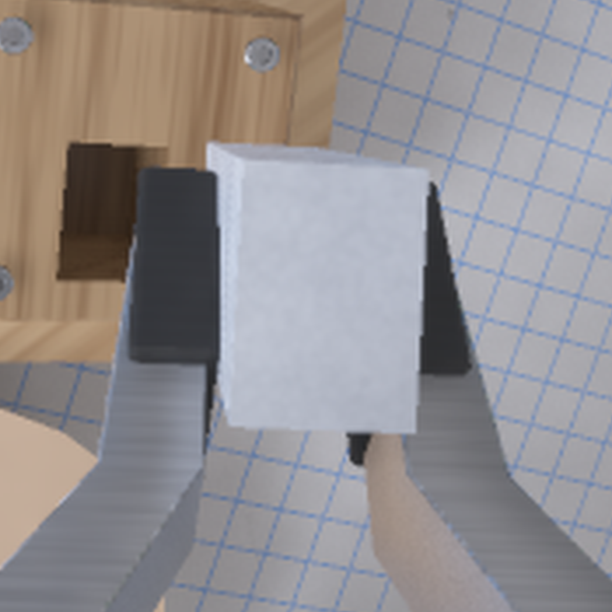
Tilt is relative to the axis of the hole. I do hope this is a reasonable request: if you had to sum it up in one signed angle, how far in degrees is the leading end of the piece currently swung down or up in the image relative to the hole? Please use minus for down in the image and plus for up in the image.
-10°

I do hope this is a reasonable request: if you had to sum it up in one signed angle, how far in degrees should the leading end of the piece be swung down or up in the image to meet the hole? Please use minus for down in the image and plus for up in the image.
+10°

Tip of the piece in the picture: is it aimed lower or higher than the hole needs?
lower

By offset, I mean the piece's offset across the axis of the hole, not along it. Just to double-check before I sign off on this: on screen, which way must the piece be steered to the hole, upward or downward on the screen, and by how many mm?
Downward, 5 mm

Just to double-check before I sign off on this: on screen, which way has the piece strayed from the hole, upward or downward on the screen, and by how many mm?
Upward, 5 mm

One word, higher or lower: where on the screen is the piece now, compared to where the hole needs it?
higher

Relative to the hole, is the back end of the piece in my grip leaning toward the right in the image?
No

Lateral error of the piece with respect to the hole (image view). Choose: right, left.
Right

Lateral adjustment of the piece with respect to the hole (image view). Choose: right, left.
Left
